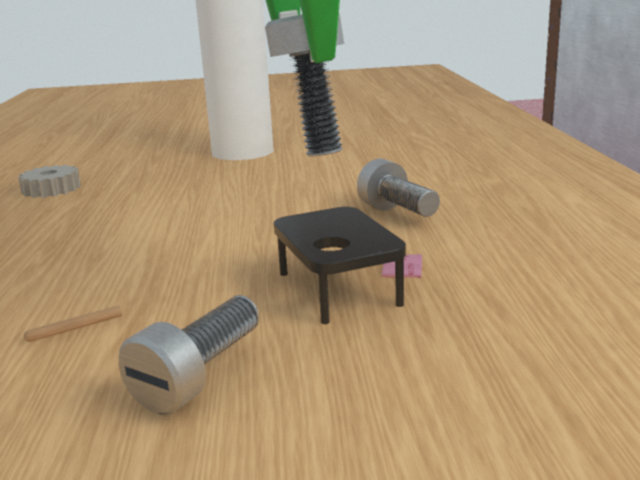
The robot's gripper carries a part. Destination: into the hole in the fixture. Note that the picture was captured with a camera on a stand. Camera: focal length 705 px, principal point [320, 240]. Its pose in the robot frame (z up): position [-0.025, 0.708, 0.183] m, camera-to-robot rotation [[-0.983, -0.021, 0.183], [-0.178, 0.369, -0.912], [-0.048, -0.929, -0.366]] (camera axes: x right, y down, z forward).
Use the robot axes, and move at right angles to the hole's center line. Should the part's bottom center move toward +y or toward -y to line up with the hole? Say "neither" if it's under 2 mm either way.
-y
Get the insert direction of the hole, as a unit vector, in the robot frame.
[0.00, 0.00, -1.00]
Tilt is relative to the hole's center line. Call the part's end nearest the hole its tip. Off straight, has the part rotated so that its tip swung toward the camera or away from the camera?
Toward the camera
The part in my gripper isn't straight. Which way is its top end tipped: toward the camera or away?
Away from the camera.
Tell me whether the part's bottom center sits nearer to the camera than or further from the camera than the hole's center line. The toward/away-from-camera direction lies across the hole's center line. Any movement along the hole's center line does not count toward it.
nearer
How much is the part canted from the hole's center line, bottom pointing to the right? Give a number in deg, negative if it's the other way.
7.0
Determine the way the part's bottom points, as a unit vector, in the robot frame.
[-0.14, 0.09, -0.99]
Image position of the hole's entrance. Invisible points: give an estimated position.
[331, 243]
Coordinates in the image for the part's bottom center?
[324, 152]
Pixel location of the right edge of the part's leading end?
[341, 149]
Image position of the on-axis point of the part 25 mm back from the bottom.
[316, 104]
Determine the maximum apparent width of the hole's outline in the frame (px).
37
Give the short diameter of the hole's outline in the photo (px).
14
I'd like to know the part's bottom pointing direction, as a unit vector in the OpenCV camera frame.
[0.17, 0.95, 0.26]
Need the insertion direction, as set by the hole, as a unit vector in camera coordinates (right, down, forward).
[0.05, 0.93, 0.37]
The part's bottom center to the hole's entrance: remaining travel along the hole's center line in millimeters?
53.0 mm
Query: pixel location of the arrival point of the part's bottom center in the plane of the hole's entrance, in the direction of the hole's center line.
[329, 246]
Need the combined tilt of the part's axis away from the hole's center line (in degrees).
9.5
